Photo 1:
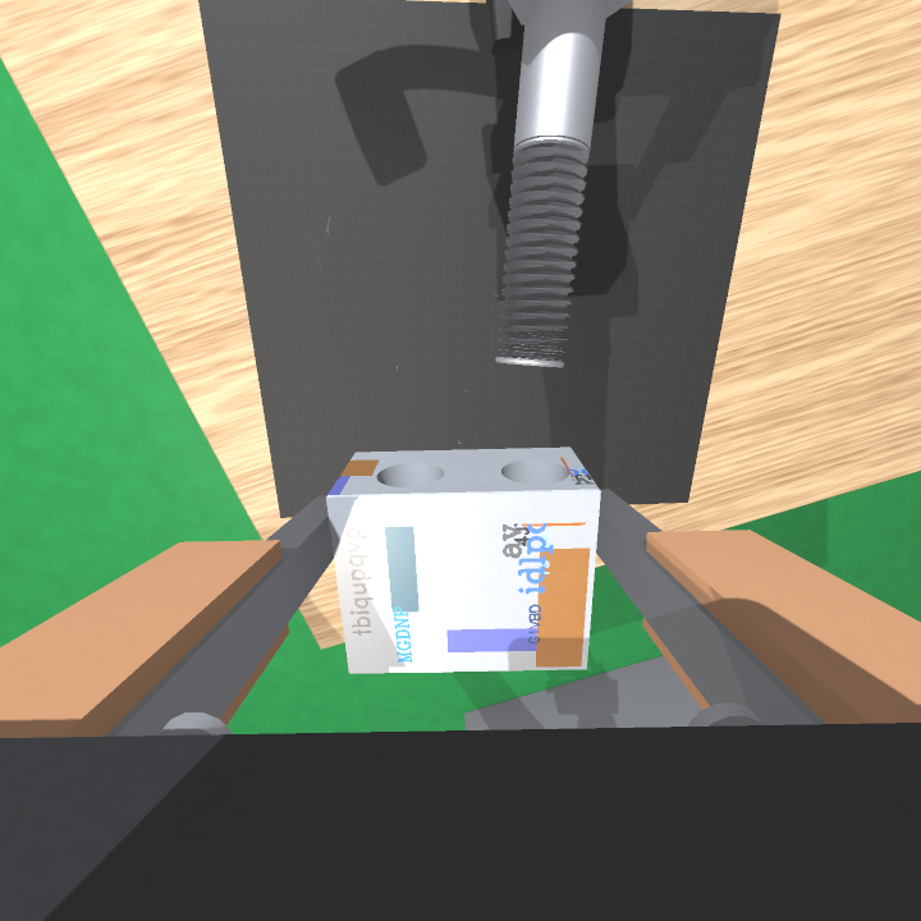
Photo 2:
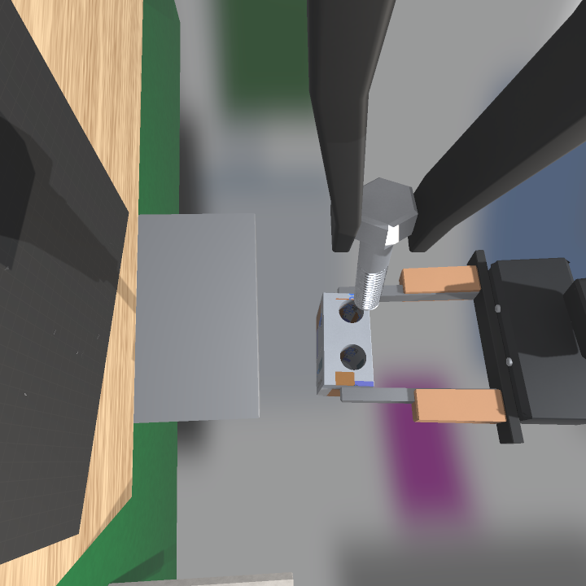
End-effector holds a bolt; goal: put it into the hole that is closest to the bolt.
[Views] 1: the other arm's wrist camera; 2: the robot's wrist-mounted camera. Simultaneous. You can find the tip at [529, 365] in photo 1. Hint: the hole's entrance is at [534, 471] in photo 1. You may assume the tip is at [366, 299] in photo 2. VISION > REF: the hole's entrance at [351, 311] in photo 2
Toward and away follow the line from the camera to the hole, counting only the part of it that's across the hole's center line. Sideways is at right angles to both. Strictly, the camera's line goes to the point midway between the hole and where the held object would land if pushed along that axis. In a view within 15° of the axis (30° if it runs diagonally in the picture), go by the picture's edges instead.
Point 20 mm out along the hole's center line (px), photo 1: [537, 393]
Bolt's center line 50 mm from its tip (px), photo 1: [555, 114]
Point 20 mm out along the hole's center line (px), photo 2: [356, 300]
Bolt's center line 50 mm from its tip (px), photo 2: [374, 252]
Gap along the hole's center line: 27.5 mm
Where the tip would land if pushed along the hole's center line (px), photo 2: [357, 315]
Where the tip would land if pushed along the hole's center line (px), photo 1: [526, 478]

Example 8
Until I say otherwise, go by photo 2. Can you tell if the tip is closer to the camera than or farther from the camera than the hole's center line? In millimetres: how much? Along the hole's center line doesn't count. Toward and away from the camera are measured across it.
Closer, 0.2 mm

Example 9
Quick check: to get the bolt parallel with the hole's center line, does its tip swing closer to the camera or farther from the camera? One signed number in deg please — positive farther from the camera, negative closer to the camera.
2

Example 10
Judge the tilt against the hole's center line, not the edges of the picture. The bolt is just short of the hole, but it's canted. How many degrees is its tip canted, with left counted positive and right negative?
-9°

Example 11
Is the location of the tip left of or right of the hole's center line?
Right

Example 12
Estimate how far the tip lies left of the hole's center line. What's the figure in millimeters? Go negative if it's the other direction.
-5.1

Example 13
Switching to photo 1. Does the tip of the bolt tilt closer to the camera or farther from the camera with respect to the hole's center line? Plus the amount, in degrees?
Closer, 8°

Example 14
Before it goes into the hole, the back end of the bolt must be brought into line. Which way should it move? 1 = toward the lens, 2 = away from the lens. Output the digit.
1
